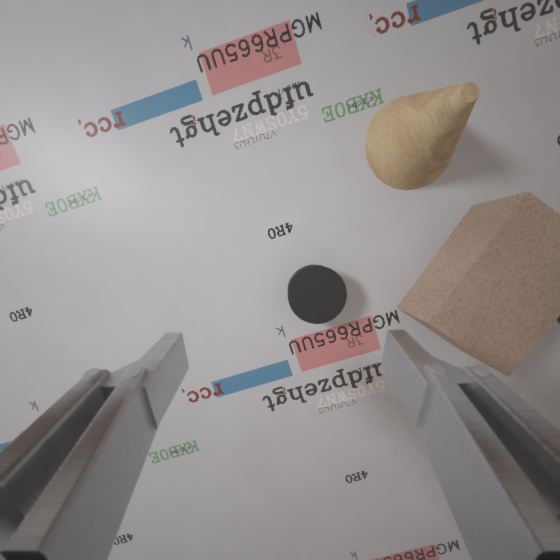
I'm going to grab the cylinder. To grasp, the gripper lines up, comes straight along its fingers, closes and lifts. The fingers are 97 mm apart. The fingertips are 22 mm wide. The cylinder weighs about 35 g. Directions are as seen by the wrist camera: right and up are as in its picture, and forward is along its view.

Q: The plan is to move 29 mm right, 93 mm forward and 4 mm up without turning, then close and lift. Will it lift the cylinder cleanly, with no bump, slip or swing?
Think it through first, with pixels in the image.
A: Open fingertips: (260, 314) and (369, 312)
Their height above the table: 8 mm
Way in: clear.
The fingers overlap it by 13 mm from their tips.
Width at the pads: 45 mm
Once gripped, the pads press on it about 20° from head-on.
Weight: about 35 g
Center of mass: (315, 293)
The pads can hold that.
Answer: Yes
